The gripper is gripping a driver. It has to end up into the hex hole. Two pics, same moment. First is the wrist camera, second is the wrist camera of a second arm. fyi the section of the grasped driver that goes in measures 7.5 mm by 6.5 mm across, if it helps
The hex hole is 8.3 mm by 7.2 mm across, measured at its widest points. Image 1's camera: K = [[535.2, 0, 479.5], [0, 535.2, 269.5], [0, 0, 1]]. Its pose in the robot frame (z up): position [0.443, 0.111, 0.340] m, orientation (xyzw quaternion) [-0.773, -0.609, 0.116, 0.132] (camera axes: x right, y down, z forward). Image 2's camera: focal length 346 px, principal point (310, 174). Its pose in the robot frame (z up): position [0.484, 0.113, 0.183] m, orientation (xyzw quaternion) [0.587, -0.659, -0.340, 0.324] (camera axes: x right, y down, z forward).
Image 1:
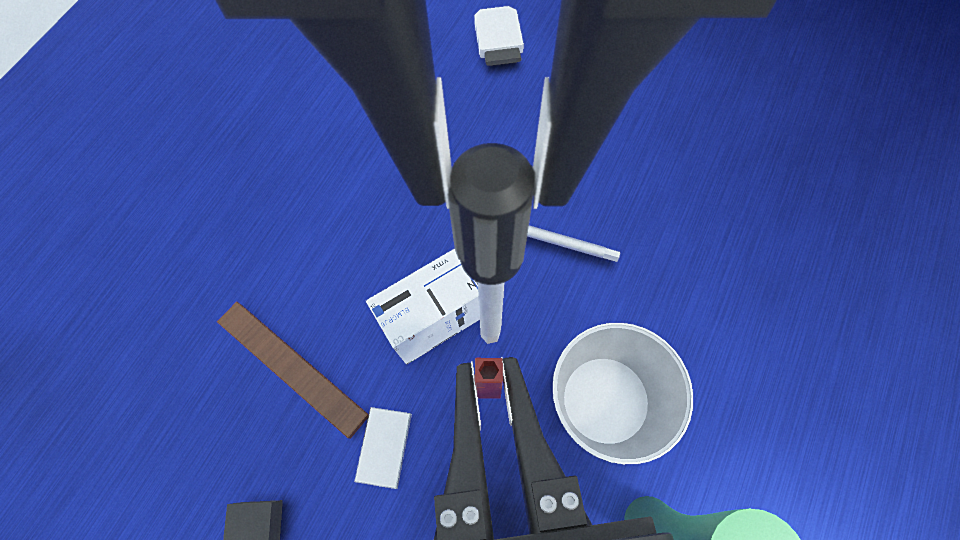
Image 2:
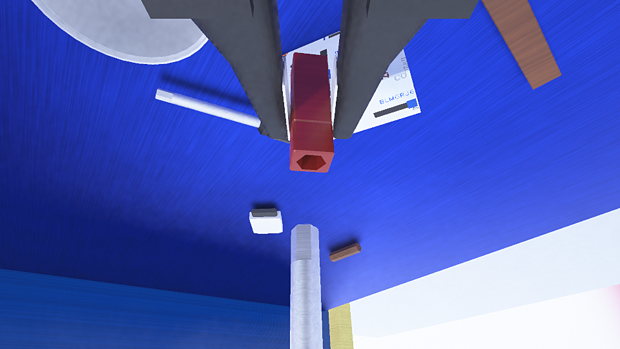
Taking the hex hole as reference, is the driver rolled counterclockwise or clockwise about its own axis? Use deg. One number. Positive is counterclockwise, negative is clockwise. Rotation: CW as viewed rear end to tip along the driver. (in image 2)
13
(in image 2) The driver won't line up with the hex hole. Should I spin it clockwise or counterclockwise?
Spin it 13° clockwise.
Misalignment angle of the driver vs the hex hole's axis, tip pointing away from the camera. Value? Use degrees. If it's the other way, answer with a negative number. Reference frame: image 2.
0
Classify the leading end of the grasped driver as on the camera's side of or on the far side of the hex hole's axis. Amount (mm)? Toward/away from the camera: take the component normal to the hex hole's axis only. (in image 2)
Far side, 10.0 mm
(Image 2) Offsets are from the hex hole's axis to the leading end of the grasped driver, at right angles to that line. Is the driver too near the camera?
No
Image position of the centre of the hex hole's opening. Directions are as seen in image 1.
(488, 370)
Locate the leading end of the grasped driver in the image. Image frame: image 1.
(490, 334)
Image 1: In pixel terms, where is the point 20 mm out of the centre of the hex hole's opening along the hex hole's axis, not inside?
(488, 358)
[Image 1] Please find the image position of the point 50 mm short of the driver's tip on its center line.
(490, 288)
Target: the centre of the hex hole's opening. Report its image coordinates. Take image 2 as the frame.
(311, 162)
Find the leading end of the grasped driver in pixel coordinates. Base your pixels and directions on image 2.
(304, 228)
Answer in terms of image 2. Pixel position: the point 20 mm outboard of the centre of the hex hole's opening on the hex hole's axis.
(313, 231)
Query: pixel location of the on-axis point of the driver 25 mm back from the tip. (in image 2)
(306, 326)
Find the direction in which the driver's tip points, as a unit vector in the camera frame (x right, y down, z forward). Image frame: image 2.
[-0.02, -0.85, 0.53]
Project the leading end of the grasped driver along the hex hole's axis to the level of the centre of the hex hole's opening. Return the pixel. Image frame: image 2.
(304, 181)
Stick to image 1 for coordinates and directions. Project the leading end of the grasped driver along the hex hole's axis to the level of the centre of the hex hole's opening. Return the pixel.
(490, 344)
